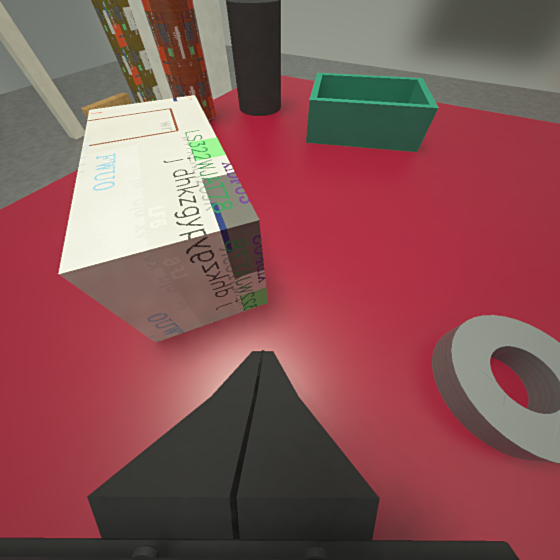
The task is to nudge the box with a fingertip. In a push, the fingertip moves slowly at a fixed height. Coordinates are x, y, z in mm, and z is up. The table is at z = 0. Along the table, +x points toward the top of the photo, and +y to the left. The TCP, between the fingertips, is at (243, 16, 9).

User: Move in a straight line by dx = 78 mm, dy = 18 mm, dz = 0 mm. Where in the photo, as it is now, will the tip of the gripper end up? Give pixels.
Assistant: (244, 254)

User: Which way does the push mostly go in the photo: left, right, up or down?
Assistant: up

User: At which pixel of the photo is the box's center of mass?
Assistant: (177, 204)

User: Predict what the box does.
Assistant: It slides, and turns counterclockwise by about 15° (seen from above).
